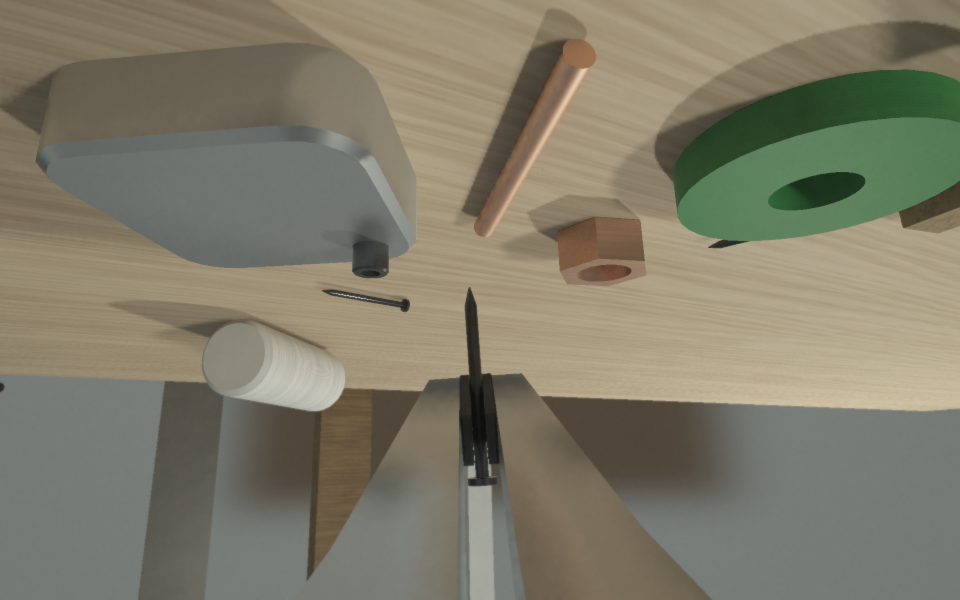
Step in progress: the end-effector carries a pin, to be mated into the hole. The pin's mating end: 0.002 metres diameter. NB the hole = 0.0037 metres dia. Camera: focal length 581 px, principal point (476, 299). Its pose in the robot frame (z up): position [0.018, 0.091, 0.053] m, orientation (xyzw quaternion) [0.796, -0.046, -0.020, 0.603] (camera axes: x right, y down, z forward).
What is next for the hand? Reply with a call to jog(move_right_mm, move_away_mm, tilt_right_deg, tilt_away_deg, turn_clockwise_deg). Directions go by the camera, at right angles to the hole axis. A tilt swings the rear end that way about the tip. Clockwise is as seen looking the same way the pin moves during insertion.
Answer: jog(-16.8, 16.2, -3, -3, 0)
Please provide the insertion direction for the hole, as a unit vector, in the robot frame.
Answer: [0.00, 0.00, -1.00]
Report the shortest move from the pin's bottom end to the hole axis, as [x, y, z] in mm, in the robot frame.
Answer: [-19.6, -12.6, 0.0]
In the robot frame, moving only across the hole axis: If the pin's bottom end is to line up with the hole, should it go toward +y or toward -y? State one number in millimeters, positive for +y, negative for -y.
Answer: -12.6
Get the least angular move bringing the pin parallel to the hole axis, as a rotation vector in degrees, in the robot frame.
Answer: [-4, -2, 0]
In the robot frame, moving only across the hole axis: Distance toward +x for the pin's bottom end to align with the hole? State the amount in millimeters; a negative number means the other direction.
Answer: -19.6
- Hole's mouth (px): (370, 273)
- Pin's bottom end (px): (469, 287)
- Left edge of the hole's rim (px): (360, 273)
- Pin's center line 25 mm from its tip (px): (480, 450)
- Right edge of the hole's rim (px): (380, 273)
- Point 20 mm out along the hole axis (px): (367, 381)
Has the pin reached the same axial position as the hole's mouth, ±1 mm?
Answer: No
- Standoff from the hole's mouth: 7.5 mm
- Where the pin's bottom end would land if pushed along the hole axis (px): (468, 243)
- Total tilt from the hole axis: 4°
